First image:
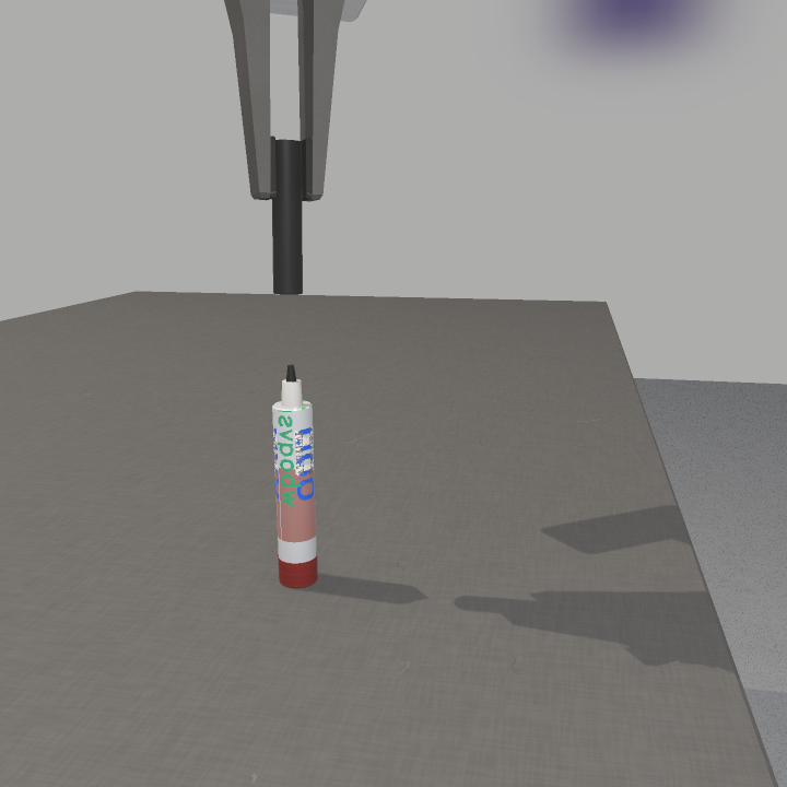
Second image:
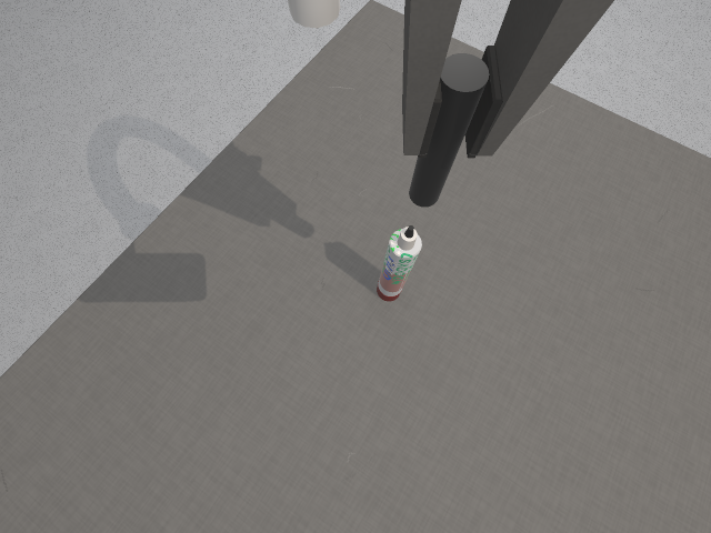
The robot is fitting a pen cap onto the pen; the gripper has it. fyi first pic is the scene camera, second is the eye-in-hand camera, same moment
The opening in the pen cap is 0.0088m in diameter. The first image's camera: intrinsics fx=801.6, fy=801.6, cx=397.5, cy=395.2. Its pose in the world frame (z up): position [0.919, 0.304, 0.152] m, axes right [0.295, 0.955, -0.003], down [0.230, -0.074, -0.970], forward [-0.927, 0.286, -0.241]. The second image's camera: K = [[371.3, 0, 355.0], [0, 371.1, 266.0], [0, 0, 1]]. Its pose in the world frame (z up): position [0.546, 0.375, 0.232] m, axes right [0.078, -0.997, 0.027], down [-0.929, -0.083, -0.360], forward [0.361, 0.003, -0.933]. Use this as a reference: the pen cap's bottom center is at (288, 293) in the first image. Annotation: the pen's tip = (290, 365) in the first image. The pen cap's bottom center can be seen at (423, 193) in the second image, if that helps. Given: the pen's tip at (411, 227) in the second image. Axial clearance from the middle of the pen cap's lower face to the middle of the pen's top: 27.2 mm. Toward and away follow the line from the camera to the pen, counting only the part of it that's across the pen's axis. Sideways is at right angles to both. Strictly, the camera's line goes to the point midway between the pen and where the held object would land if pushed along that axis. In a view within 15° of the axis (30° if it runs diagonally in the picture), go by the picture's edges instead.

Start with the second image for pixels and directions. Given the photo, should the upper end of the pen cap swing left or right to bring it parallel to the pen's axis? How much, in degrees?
right, 1.0°
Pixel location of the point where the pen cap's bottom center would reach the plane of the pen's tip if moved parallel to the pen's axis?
(411, 228)
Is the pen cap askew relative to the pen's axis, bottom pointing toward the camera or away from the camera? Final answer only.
away
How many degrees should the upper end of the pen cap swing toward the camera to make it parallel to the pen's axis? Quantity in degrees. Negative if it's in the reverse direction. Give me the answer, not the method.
-3.6
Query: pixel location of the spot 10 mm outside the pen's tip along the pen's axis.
(415, 216)
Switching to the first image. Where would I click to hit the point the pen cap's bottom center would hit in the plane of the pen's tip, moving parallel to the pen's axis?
(290, 365)
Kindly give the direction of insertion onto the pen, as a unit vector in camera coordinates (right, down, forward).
[0.00, 0.97, 0.24]
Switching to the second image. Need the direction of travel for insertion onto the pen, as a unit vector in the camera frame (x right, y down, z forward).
[-0.03, 0.36, 0.93]
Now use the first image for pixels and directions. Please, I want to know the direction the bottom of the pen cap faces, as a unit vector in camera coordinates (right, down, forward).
[-0.01, 0.98, 0.18]
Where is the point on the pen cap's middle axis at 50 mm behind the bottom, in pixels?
(286, 154)
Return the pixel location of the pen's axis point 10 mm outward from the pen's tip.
(289, 339)
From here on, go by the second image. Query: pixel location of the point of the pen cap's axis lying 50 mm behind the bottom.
(459, 87)
